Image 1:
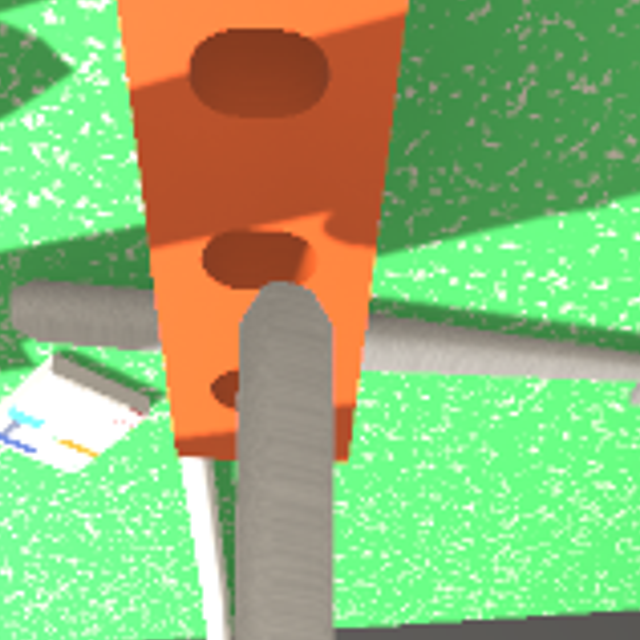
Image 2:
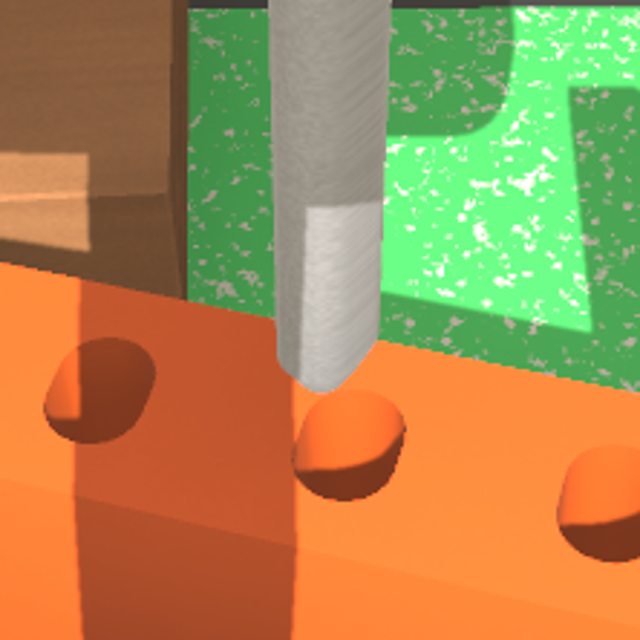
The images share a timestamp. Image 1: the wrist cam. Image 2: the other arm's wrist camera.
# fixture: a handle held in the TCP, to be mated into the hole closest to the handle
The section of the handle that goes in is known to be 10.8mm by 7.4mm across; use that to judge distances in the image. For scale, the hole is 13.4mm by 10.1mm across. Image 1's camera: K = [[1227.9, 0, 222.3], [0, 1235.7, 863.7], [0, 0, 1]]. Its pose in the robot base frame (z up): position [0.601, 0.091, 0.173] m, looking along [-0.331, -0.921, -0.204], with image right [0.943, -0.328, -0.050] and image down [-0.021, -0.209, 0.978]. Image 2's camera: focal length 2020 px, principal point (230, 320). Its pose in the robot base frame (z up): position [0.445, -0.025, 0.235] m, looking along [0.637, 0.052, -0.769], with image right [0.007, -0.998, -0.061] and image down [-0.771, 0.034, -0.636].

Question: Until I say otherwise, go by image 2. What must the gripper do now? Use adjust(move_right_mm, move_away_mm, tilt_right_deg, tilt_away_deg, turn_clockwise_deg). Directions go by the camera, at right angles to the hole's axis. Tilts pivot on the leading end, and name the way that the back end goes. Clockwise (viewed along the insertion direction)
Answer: adjust(1.8, -4.1, -2, -1, -22)
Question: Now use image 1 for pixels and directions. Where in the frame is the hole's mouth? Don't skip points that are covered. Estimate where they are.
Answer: (259, 261)
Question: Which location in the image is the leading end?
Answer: (287, 296)
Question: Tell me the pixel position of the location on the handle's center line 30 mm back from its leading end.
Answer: (284, 550)
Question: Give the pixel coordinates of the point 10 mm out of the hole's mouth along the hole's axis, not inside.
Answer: (255, 339)
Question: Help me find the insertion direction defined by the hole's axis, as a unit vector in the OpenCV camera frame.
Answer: [0.05, -0.98, 0.20]
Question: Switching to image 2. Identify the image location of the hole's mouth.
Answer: (349, 444)
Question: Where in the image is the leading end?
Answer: (327, 368)
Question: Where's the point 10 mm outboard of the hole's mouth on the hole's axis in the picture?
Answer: (347, 380)
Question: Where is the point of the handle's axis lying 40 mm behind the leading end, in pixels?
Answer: (330, 50)
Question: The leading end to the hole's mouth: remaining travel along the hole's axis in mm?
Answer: 6.6 mm
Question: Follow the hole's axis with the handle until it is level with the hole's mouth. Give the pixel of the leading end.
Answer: (329, 410)
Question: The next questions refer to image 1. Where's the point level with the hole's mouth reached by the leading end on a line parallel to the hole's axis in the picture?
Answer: (289, 244)
